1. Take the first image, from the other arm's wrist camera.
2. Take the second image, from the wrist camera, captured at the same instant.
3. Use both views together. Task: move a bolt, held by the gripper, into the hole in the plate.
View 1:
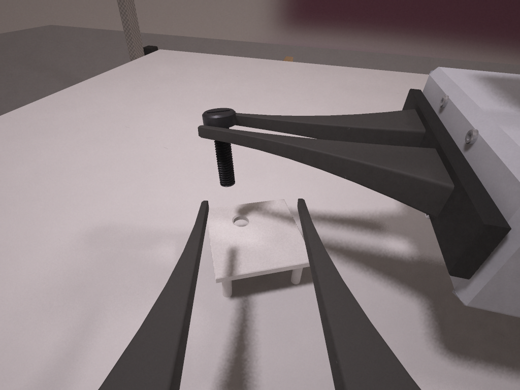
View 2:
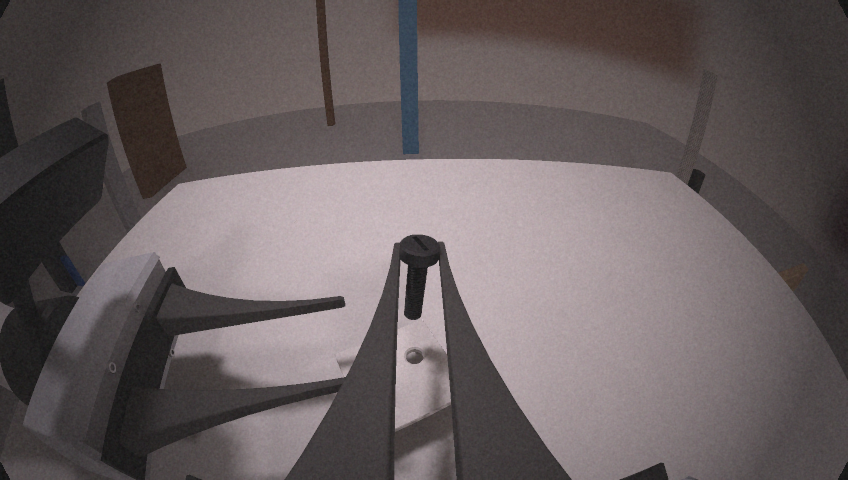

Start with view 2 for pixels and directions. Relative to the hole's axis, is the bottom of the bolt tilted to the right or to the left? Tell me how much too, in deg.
6.6° left
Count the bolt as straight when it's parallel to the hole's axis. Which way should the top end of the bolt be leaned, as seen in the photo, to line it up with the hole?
Left
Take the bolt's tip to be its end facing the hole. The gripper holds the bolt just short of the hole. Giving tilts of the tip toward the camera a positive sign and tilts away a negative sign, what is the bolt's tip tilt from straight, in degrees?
+6.9°
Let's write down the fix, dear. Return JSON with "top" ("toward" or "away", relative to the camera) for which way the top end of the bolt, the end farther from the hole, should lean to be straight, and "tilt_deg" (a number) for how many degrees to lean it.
{"top": "toward", "tilt_deg": 6.9}
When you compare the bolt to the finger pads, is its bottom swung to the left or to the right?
left
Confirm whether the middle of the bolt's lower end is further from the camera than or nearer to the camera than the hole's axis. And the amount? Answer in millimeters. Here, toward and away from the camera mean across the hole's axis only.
7.3 mm further
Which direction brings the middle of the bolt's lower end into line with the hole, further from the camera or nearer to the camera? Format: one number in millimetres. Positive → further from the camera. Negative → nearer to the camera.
-7.3
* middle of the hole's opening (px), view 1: (241, 220)
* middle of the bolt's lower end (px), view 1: (227, 183)
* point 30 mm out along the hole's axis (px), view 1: (241, 176)
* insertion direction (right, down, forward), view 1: [-0.04, 0.78, 0.62]
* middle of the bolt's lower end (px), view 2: (412, 314)
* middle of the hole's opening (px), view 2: (414, 355)
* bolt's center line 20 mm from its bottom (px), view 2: (416, 278)
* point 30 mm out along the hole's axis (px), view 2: (412, 319)
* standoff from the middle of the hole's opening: 24.0 mm
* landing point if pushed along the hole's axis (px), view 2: (414, 343)
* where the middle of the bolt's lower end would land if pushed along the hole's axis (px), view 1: (228, 217)
